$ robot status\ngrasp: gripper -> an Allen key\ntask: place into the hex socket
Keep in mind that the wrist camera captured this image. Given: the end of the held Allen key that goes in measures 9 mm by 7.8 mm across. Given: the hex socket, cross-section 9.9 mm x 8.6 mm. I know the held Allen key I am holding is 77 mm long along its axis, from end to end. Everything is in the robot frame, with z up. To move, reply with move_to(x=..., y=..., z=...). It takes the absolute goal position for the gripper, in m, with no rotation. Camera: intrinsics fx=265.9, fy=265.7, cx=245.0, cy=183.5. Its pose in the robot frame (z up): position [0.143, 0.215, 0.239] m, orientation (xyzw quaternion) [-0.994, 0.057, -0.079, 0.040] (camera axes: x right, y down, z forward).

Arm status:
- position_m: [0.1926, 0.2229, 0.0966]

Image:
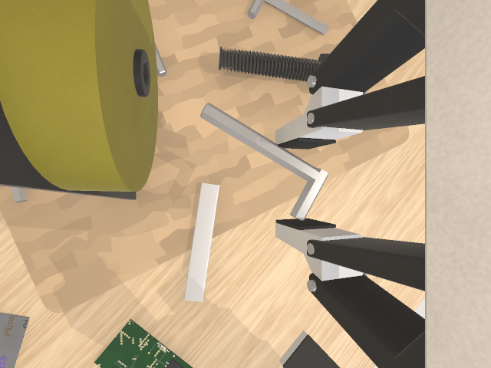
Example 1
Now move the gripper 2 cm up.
move_to(x=0.1926, y=0.2229, z=0.1166)
